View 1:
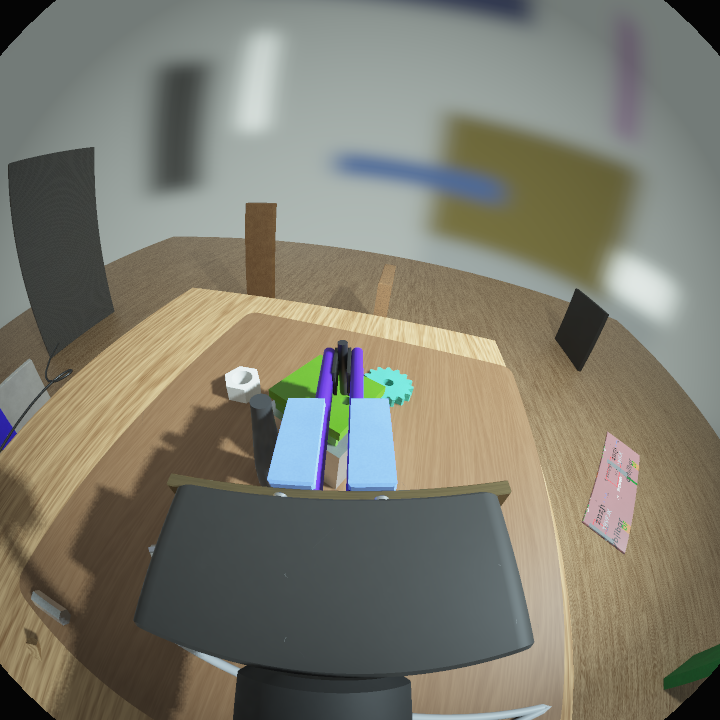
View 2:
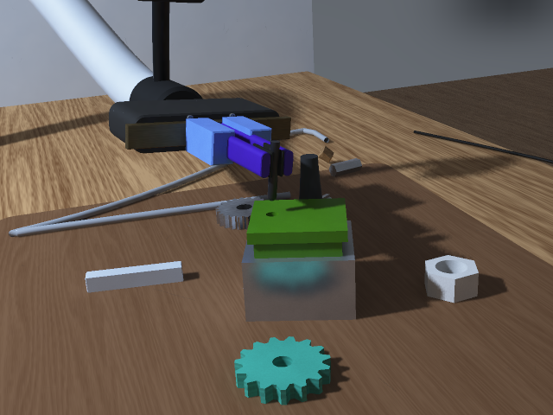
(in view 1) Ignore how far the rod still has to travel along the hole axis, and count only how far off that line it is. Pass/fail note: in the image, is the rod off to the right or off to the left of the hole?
Off to the left

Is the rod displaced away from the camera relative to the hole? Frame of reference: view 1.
No

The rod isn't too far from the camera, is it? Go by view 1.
No, it isn't.

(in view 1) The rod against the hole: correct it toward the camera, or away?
away

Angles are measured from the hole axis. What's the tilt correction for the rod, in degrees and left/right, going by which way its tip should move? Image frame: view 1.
6.9° left

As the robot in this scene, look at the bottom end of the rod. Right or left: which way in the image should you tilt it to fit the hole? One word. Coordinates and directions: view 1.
left
